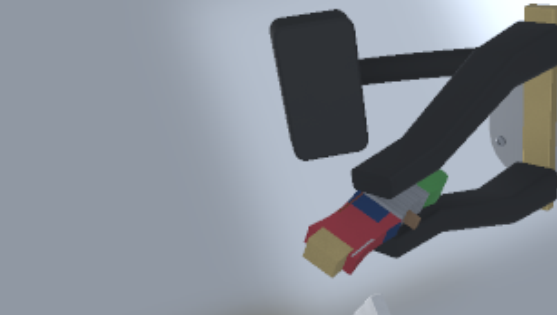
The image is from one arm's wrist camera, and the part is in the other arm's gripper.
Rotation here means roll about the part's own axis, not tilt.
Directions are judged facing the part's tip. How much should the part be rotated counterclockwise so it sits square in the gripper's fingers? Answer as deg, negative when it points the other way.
28
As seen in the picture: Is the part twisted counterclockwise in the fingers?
No
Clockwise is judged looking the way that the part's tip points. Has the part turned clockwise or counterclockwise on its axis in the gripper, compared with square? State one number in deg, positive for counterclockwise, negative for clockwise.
28
